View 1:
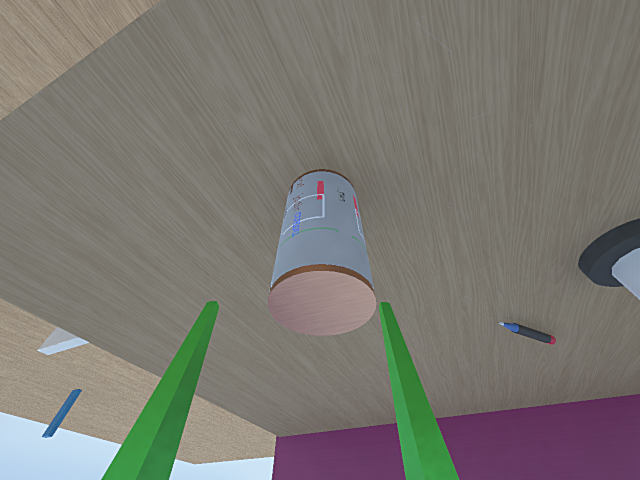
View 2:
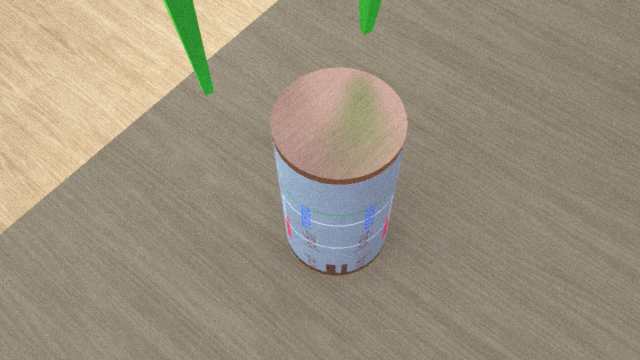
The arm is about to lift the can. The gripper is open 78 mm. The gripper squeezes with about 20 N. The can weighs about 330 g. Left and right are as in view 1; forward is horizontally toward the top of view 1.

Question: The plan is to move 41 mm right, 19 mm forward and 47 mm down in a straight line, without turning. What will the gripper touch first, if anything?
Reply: Nothing
